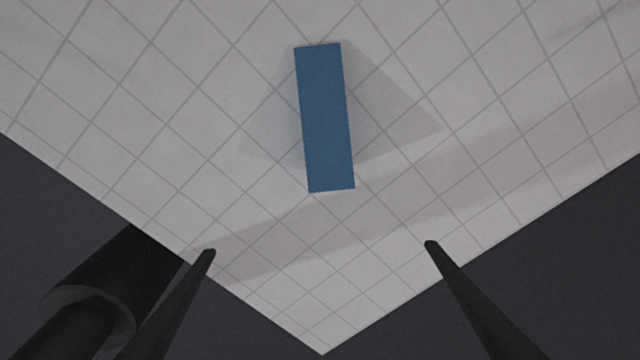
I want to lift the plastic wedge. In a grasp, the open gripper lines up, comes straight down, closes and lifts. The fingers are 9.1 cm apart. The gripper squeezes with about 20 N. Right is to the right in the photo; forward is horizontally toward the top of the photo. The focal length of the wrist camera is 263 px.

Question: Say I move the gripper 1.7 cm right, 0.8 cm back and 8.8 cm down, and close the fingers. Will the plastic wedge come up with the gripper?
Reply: No.

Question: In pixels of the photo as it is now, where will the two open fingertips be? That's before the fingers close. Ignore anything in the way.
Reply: (279, 185) and (399, 180)

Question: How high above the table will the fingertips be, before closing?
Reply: 2.5 cm

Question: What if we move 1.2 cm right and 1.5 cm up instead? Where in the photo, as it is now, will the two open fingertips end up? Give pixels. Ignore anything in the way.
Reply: (234, 277) and (470, 268)

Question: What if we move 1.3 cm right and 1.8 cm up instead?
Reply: (233, 282) and (476, 272)
